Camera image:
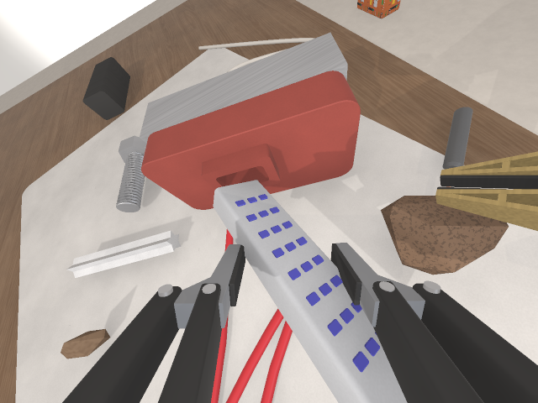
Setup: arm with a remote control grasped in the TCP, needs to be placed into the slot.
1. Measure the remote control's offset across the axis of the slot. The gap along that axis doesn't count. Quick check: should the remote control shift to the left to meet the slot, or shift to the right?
It should shift to the right.
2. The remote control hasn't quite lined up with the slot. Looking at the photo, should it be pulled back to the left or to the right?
It should be pulled back to the right.
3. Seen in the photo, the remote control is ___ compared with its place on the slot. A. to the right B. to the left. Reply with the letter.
B
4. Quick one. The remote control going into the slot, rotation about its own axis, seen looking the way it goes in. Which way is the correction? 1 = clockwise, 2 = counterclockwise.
2
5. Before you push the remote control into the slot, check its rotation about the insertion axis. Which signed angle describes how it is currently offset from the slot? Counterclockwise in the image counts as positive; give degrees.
-37°
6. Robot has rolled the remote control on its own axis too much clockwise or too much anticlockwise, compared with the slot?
clockwise
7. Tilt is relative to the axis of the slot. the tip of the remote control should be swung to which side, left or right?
right
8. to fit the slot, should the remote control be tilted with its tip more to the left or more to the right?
right
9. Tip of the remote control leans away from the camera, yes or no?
Yes
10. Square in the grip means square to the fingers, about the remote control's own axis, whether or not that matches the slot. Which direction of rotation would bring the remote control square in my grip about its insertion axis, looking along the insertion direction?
Counterclockwise
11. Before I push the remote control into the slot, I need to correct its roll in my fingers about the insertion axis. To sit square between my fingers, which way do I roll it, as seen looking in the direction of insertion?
Counterclockwise
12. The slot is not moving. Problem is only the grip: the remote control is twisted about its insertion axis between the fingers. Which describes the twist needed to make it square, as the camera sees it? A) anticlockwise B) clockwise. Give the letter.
A
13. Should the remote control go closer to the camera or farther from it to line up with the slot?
Closer
